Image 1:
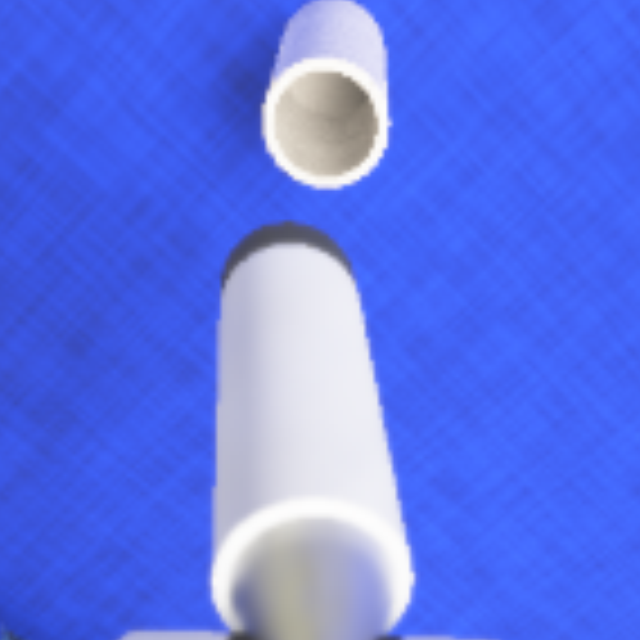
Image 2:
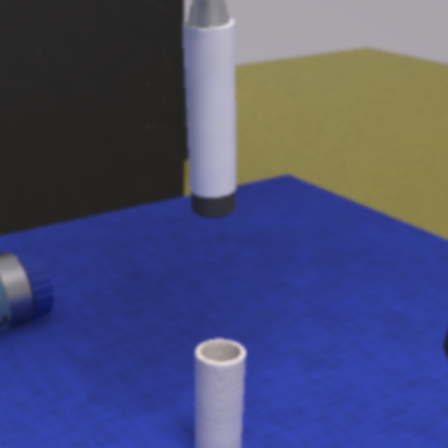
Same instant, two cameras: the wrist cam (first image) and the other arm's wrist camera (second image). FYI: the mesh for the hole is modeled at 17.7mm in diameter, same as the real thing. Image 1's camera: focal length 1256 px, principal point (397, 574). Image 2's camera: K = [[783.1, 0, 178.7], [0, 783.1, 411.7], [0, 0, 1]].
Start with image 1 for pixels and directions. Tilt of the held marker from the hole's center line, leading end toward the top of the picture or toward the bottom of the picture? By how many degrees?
2° up

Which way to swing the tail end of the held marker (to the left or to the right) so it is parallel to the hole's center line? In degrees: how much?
5° left

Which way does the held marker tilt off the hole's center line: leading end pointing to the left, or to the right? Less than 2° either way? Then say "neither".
Left

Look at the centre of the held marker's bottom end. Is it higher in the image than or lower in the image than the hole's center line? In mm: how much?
4.6 mm lower

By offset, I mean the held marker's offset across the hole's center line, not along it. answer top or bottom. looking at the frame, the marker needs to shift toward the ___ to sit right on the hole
top

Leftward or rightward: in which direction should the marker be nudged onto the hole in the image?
Rightward

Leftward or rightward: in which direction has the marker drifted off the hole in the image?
Leftward

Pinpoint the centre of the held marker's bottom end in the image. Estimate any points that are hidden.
(288, 283)

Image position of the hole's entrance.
(325, 125)

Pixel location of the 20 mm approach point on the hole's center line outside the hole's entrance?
(322, 158)

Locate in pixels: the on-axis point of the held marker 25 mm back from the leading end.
(295, 370)

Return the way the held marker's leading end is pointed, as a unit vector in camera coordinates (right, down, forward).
[-0.10, -0.58, 0.81]

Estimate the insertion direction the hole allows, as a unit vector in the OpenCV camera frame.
[-0.02, -0.56, 0.83]

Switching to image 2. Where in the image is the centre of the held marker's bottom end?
(213, 209)

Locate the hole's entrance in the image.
(220, 351)

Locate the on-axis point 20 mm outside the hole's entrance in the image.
(221, 309)

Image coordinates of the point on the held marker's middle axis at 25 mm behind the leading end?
(212, 145)

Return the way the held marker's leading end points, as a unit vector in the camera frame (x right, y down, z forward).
[0.05, 0.78, 0.62]

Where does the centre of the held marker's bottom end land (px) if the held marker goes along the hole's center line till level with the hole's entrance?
(211, 346)

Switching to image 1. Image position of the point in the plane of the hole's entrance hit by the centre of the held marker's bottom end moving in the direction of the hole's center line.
(306, 152)

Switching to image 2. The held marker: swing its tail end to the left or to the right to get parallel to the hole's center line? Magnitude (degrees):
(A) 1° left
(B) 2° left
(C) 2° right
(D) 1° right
C

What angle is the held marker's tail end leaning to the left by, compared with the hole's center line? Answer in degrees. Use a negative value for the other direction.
2
